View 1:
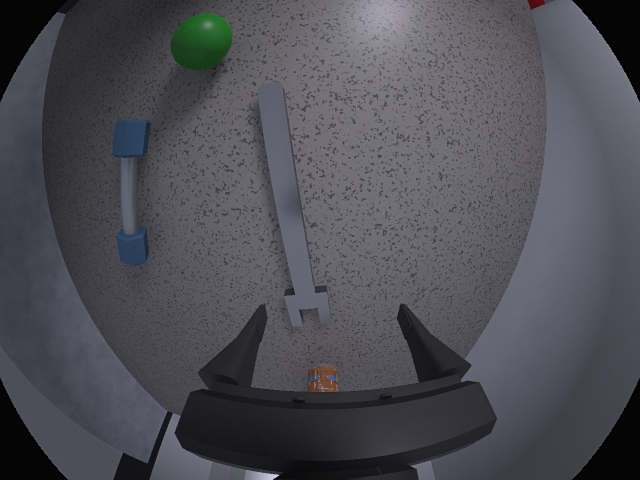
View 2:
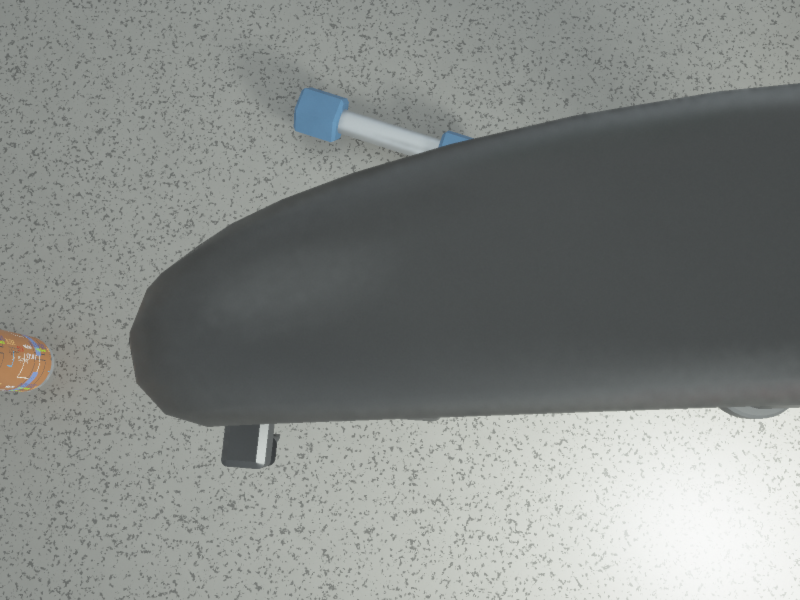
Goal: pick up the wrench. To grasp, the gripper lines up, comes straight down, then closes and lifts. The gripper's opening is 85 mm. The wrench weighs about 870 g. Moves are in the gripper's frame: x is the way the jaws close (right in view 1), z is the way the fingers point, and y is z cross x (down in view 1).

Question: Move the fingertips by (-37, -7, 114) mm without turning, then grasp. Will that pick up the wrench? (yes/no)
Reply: yes
